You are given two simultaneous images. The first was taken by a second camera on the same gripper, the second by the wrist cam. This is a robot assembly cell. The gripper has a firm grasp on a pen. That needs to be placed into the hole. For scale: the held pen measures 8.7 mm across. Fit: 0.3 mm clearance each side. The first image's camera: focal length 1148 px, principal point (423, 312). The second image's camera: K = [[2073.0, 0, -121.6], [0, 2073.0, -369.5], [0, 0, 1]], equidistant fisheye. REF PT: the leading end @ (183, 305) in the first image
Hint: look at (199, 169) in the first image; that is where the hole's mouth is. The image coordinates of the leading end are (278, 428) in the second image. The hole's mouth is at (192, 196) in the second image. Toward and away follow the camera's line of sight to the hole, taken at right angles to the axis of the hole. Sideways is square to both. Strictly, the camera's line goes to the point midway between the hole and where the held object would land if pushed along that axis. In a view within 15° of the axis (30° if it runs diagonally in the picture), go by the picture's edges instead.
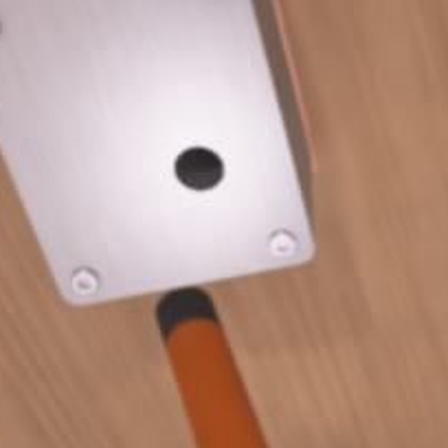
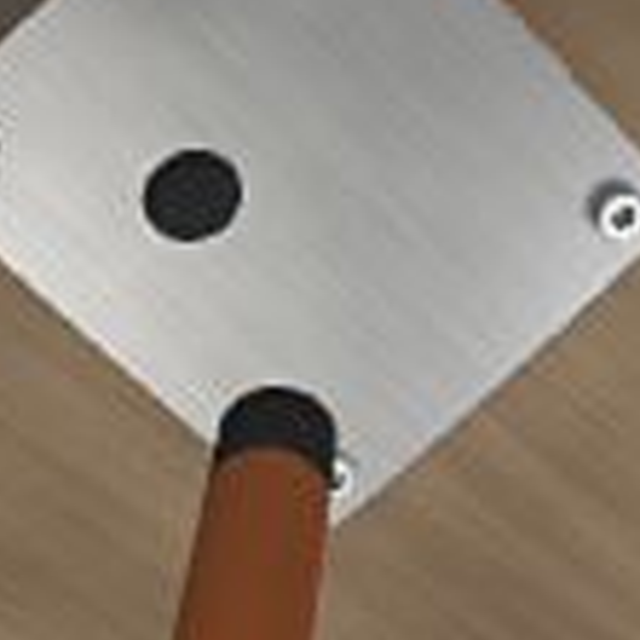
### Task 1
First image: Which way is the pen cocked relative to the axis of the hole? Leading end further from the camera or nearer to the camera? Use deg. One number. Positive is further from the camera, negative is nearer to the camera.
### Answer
-2

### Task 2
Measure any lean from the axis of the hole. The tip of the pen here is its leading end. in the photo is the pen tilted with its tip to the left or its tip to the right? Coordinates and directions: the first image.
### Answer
left

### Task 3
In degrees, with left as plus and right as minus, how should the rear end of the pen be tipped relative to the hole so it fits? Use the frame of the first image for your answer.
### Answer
+16°

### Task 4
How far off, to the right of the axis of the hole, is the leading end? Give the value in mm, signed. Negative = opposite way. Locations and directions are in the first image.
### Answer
0

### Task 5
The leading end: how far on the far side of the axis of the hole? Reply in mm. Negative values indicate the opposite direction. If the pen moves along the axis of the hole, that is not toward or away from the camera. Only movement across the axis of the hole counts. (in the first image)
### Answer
0
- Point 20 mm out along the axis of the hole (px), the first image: (191, 224)
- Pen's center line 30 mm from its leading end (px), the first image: (230, 443)
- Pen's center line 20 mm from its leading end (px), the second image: (250, 596)
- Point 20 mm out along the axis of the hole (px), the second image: (230, 291)
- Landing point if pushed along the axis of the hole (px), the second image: (186, 194)
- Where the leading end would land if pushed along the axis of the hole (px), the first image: (201, 171)
